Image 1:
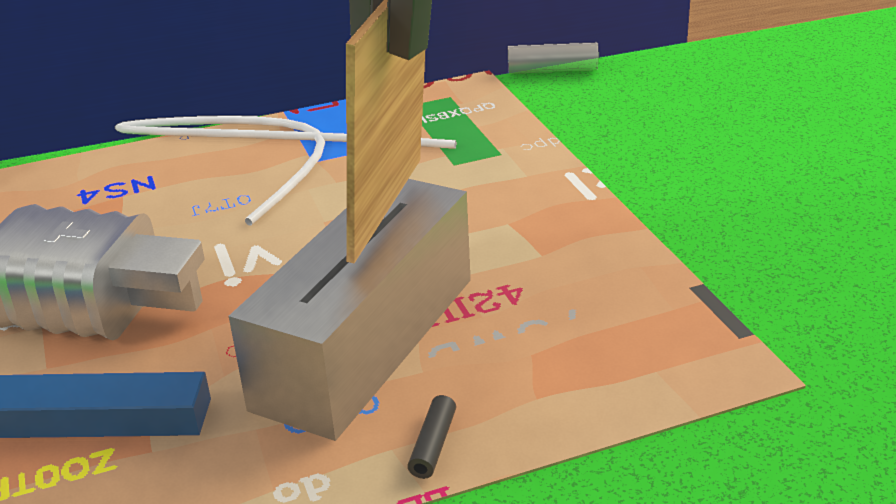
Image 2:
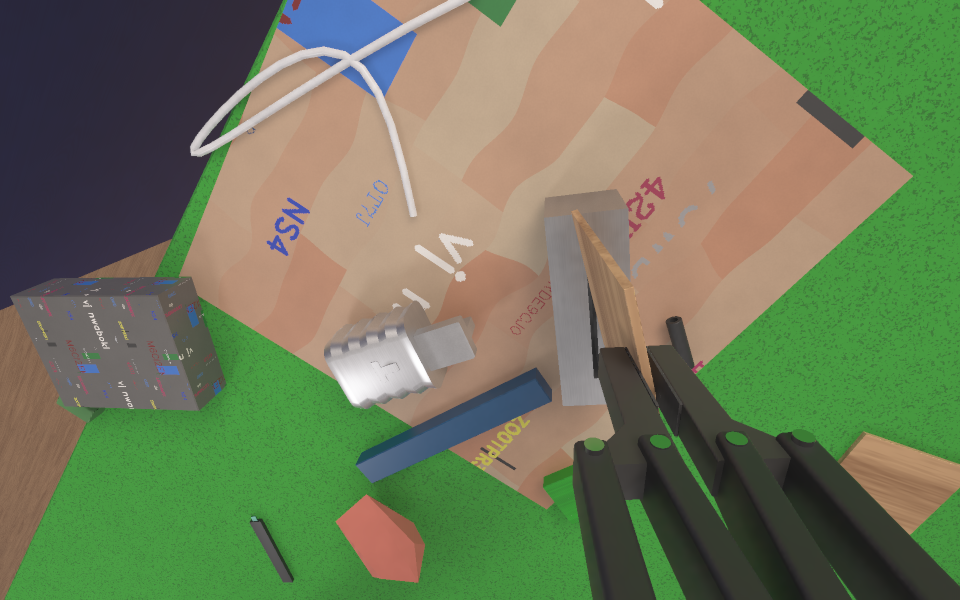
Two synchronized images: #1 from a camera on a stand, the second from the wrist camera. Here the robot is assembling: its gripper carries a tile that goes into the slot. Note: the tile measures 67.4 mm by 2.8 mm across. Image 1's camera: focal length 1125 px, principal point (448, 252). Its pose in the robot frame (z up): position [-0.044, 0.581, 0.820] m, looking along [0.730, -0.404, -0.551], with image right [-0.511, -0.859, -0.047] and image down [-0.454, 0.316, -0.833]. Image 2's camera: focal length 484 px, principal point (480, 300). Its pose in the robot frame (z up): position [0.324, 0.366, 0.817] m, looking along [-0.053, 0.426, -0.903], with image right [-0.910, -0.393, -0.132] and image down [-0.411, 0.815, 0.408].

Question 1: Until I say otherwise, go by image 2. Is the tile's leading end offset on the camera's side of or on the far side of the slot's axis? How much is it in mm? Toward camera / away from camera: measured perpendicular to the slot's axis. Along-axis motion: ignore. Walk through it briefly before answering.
Image 2: leading end at (591, 280), slot at (593, 317)
Image 1: leading end at (385, 208), slot at (356, 249)
Let g be the gap along the axis, d the offset away from image 2's camera, and s the offset to the right in image 2
s ≈ 2.3 mm
In image 2 it looks -16.5 mm out along the axis: 0.45 g + 0.89 d - 0.01 s = -16.5
In image 1 it looks 13.7 mm out along the axis: 0.84 g - 0.48 d - 0.26 s = 13.7
Solving: g = 5.0 mm, d = -21.0 mm
Final answer: Camera's side, 21.0 mm
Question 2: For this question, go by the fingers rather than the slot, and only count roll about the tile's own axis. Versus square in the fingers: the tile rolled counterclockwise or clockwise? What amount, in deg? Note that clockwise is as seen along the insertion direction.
Counterclockwise, 15 degrees
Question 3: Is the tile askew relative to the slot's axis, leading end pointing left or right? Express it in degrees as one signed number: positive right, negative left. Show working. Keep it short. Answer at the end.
Leading end at (591, 280)
50 mm back along its center line: (620, 335)
If it were straight, that would be at (602, 333)
The difference has a component of 18.1 px right
At about 2.91 px/mm, that's 18.1 / 2.91 = 6.2 mm
Its back end leans asin(6.2 / 50) = 7° that way, so its leading end points left
Final answer: -7
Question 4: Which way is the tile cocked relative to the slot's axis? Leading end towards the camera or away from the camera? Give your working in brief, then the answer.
Leading end at (591, 280)
50 mm back along its center line: (620, 335)
If it were straight, that would be at (602, 333)
The difference has a component of 5.3 px away from the camera
At about 2.49 px/mm, that's 5.3 / 2.49 = 2.1 mm
Its back end leans asin(2.1 / 50) = 2° that way, so its leading end points towards the camera
Final answer: Towards
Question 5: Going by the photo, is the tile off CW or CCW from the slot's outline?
It's off 9° CCW.
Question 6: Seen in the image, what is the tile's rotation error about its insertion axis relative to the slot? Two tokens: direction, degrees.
anticlockwise 9
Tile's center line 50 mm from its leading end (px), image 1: (388, 86)
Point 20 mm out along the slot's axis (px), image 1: (351, 200)
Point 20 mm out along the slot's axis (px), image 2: (596, 338)
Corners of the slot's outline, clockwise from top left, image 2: (585, 250), (592, 249), (600, 378), (593, 378)
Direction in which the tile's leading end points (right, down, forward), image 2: [0.00, -0.42, 0.91]
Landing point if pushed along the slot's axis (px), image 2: (590, 276)
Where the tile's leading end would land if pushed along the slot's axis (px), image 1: (386, 220)
